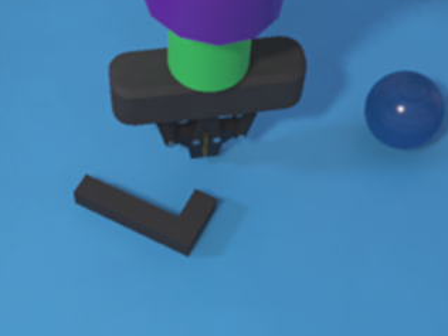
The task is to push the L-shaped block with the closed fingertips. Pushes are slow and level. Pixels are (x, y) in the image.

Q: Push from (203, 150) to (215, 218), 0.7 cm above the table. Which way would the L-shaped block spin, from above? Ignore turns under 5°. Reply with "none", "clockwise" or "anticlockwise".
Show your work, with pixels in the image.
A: In the image, it goes mostly down.
The center of mass is at (149, 214).
The push's line passes right of the center of mass.
Pushing down, right of the center of mass, turns it clockwise.
Answer: clockwise
